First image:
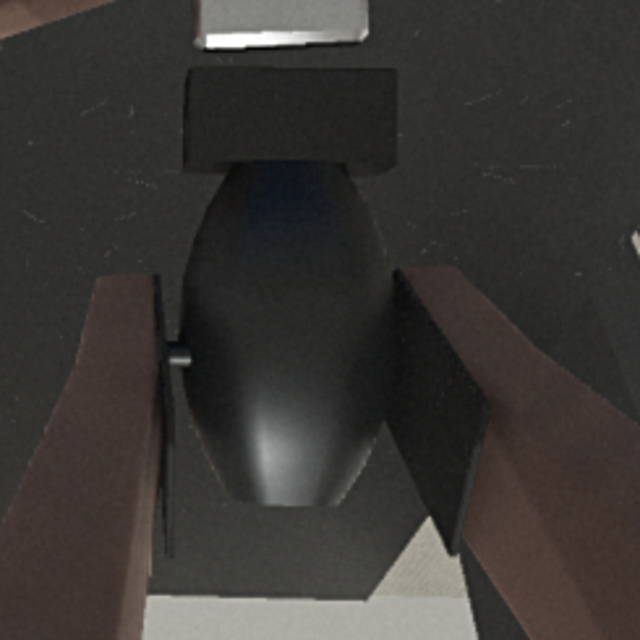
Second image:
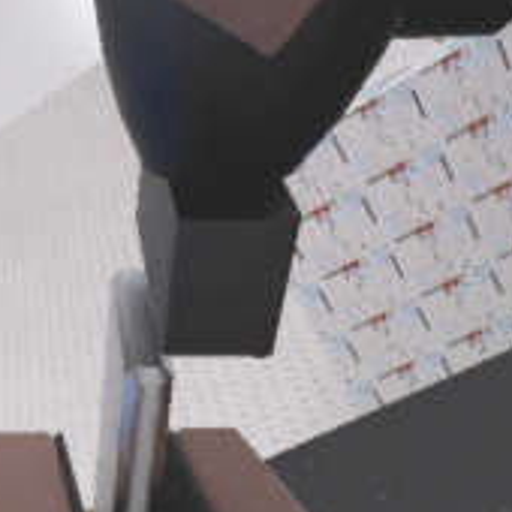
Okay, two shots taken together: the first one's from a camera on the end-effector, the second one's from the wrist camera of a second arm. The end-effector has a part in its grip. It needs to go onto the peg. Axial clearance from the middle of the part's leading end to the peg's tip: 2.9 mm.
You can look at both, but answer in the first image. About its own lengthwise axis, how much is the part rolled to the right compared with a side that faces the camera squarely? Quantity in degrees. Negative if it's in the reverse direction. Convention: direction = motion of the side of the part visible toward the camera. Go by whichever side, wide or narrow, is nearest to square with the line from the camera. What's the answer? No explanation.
11

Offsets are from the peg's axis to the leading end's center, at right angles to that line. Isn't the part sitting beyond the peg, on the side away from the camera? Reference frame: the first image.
Yes

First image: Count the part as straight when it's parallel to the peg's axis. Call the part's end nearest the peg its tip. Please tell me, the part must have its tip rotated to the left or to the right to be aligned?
To the left.

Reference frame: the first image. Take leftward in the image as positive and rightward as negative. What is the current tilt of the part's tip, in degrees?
-3°
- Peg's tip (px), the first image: (280, 46)
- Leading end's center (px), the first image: (286, 77)
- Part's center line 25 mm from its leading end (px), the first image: (284, 247)
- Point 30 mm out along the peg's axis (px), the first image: (288, 259)
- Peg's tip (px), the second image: (140, 312)
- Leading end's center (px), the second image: (195, 279)
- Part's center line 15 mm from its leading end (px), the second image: (216, 135)
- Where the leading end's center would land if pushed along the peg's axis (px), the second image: (192, 305)
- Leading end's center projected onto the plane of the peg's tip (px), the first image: (285, 58)
